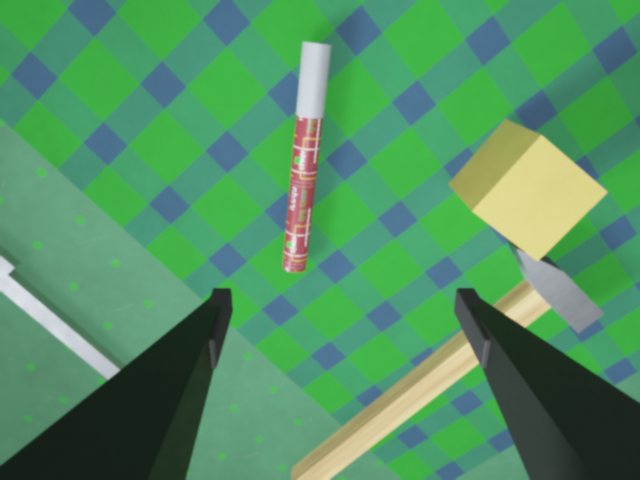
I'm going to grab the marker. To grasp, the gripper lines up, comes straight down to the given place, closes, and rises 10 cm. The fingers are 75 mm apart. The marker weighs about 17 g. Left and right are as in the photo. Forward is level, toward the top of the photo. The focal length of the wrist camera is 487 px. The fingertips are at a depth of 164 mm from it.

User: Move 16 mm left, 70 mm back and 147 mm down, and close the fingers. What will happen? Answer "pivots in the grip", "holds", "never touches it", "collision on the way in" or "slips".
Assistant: never touches it

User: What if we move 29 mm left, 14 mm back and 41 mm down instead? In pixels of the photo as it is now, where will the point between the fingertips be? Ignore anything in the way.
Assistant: (269, 280)

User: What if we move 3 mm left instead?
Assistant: (336, 300)

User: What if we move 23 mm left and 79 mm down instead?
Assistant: (286, 218)

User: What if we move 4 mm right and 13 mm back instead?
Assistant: (353, 333)

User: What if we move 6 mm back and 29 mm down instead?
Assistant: (339, 277)

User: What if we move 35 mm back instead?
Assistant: (341, 381)

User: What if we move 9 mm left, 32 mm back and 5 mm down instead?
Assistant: (317, 367)
